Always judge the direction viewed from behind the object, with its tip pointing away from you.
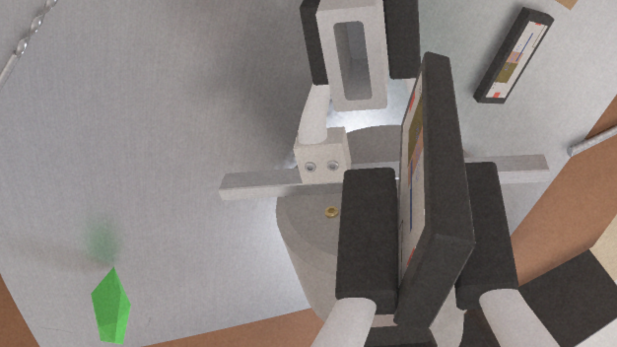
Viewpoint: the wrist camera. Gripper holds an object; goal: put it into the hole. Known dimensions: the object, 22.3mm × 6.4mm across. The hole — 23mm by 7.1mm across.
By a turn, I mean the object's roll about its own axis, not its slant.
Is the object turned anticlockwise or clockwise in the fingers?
clockwise
